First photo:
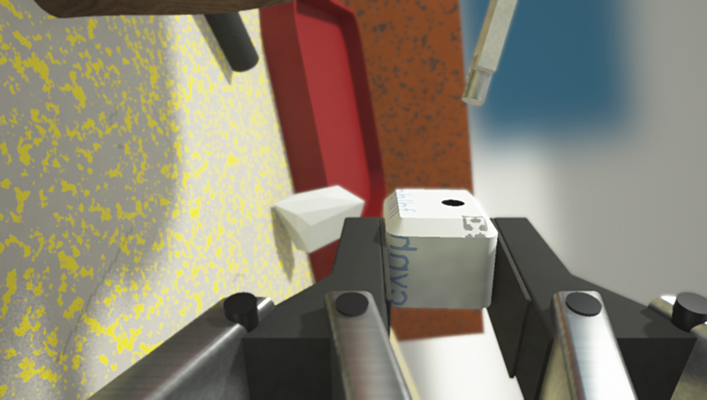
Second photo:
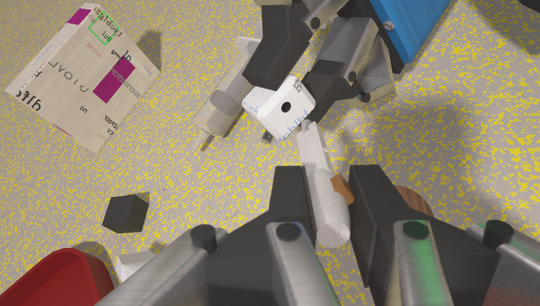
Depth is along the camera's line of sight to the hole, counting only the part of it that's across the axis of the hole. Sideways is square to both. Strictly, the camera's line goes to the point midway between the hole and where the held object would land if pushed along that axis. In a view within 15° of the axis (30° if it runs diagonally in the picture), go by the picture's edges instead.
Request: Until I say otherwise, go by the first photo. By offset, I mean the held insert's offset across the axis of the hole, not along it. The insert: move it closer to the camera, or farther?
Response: Closer
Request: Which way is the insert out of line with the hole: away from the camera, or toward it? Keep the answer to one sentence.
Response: It is out of line away from the camera.
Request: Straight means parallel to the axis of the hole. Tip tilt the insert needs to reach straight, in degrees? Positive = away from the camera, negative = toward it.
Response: +24°
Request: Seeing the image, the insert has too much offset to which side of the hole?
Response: The right
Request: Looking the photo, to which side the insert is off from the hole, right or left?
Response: Right
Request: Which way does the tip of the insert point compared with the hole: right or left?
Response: Left
